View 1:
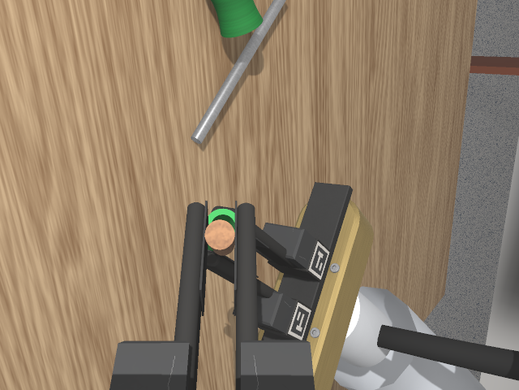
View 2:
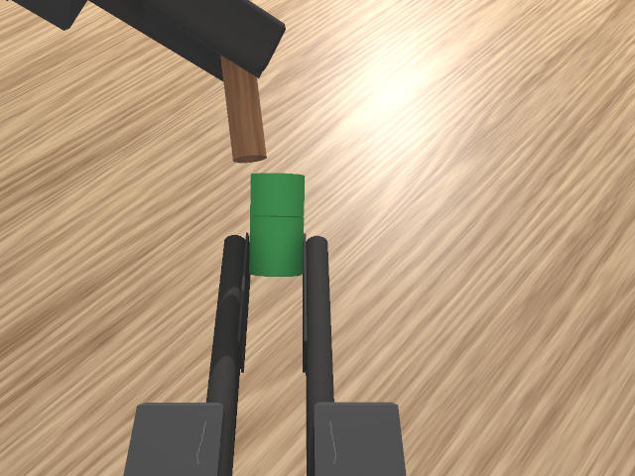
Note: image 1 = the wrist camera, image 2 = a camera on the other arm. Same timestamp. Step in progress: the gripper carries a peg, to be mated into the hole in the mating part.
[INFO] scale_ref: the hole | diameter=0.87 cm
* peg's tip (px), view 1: (223, 243)
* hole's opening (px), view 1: (223, 226)
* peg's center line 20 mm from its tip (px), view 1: (221, 239)
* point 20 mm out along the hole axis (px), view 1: (230, 213)
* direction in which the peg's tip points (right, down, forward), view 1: [-0.06, 0.17, 0.98]
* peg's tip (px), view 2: (249, 159)
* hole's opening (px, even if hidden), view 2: (277, 175)
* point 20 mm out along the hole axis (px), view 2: (279, 91)
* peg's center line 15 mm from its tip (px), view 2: (242, 97)
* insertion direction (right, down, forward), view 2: [-0.02, 1.00, 0.03]
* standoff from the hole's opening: 3.4 mm
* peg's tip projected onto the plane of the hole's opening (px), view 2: (249, 173)
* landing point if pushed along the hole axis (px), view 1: (221, 245)
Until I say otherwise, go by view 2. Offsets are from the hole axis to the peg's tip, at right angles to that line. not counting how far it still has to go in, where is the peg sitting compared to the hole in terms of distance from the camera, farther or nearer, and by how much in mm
nearer, 1.7 mm
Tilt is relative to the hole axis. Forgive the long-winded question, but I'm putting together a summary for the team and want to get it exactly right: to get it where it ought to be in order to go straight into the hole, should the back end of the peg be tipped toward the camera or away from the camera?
Toward
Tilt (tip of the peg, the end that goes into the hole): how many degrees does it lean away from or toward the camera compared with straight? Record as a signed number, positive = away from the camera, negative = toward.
-6°
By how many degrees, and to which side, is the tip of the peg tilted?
8° to the right
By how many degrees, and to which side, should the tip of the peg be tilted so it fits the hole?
8° to the left
